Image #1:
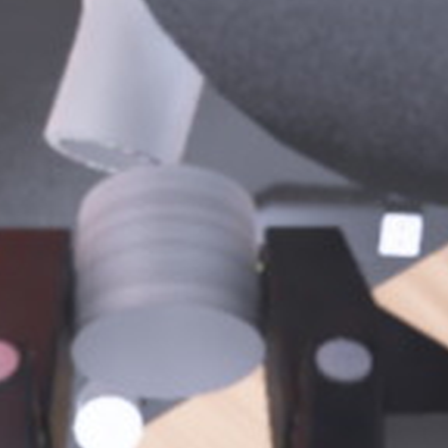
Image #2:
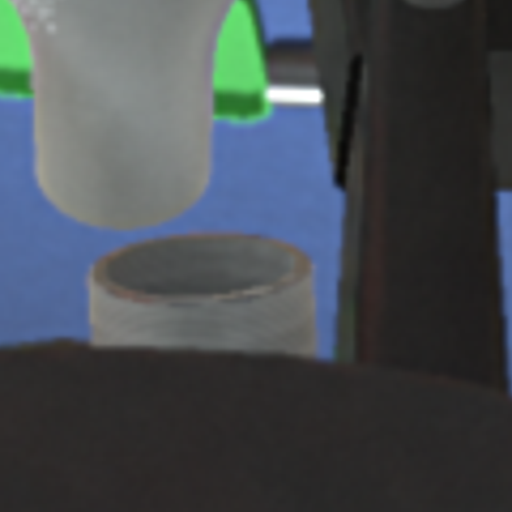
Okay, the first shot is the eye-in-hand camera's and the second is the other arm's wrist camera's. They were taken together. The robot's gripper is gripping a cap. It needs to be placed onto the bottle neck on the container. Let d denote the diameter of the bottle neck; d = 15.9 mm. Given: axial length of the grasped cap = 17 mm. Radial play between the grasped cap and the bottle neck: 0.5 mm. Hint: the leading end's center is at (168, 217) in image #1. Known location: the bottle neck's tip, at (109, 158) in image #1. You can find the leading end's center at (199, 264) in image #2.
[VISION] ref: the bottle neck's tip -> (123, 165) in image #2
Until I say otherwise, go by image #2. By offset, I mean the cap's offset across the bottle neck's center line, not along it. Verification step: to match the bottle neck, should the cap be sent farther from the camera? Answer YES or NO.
YES
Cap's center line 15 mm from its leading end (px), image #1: (168, 333)
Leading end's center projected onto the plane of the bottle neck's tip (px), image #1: (181, 173)
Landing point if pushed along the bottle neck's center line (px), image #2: (201, 220)
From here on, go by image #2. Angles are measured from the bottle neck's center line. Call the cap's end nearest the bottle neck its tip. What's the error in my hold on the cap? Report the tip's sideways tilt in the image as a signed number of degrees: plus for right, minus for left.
-4°
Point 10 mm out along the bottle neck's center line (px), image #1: (84, 239)
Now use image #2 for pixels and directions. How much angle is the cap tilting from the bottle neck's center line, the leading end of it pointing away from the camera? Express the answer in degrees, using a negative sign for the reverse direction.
31
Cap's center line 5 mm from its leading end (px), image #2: (203, 321)
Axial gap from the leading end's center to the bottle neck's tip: 5.3 mm
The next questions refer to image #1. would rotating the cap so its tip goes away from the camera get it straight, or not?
no
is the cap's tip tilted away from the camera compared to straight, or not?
yes
